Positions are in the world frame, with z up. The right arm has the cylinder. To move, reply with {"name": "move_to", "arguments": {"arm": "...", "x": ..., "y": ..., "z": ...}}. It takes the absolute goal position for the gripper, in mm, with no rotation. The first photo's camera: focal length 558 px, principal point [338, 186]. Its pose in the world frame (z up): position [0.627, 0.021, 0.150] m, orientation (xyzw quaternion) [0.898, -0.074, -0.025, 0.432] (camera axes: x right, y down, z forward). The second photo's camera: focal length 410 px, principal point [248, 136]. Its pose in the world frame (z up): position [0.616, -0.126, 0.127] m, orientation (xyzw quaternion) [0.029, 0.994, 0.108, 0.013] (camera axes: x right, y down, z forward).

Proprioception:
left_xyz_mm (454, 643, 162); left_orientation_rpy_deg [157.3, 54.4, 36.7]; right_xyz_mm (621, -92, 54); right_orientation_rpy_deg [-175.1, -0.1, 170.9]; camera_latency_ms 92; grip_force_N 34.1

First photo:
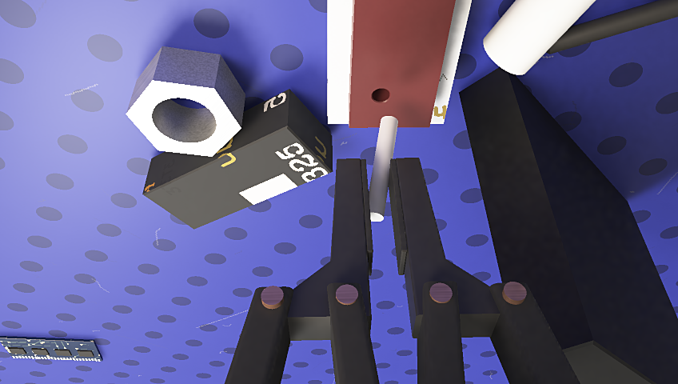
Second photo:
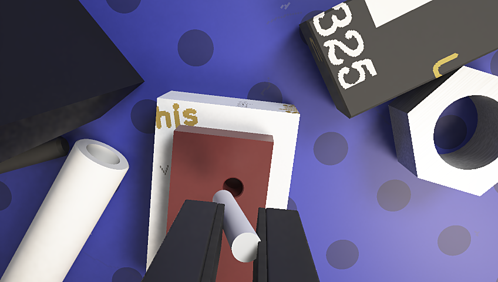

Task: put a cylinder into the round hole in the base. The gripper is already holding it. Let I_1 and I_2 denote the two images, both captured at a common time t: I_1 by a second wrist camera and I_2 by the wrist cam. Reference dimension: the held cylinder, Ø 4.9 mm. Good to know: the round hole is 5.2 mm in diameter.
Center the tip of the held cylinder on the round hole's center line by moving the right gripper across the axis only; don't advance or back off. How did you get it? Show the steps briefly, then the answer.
Now at (621, -92, 54)
Move by (-2, 1, 0)
x: 621 - 2 = 619
y: -92 + 1 = -91
z: 54 + 0 = 54
Final answer: {"name": "move_to", "arguments": {"arm": "right", "x": 619, "y": -91, "z": 54}}
